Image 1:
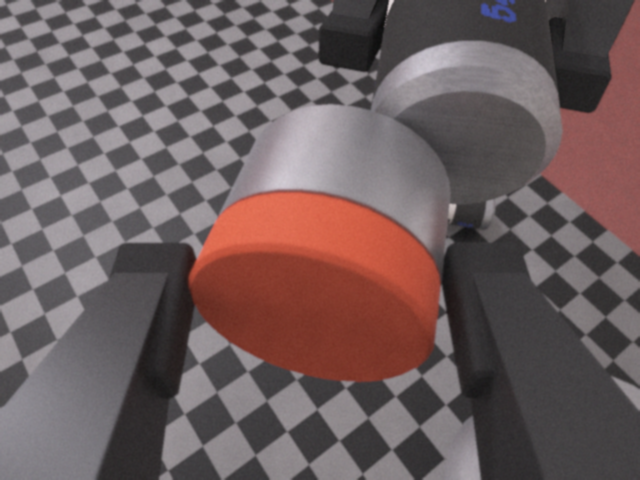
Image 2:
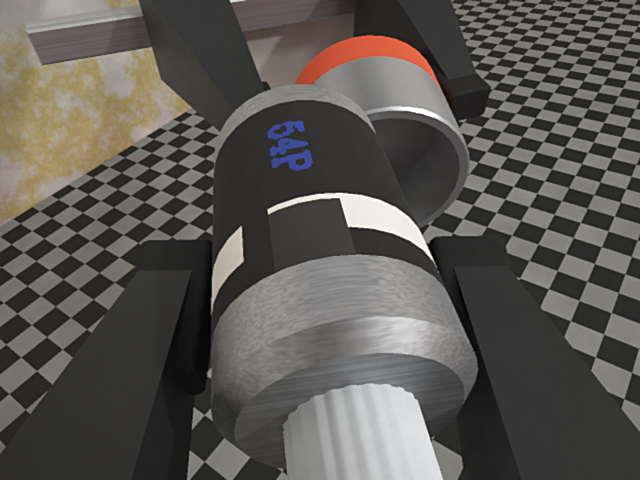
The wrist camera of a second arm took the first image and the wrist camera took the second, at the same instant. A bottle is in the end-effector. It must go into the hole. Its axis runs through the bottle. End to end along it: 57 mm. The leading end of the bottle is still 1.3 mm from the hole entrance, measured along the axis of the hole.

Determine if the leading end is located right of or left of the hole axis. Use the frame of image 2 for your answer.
Left
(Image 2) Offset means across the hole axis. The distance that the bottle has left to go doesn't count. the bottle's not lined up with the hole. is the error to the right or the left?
to the left
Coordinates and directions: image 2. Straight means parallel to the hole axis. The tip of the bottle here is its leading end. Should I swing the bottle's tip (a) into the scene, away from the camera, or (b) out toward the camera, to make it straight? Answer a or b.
b
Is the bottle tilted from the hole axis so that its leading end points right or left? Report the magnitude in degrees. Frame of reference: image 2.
4.4° left
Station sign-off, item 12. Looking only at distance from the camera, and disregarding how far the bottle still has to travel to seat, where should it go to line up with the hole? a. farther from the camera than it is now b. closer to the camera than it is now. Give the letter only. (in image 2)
a
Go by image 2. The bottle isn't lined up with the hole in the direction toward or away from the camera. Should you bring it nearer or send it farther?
Farther
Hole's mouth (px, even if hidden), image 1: [346, 188]
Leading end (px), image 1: [458, 155]
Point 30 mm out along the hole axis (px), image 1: [379, 76]
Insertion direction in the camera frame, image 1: [-0.24, 0.76, -0.60]
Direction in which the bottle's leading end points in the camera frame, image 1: [-0.17, 0.83, -0.54]
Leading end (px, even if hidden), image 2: [296, 154]
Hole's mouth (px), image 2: [382, 183]
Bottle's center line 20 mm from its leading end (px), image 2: [313, 240]
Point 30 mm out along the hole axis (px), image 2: [421, 333]
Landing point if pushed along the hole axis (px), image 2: [295, 149]
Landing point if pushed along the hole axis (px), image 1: [458, 161]
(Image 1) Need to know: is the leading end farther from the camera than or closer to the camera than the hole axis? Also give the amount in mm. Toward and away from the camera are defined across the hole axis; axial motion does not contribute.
8.9 mm closer
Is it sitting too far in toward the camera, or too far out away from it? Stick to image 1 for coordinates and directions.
Too far in toward the camera
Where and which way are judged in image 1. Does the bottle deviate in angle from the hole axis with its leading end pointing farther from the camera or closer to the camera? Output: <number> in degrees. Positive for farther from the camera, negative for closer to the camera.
+5.2
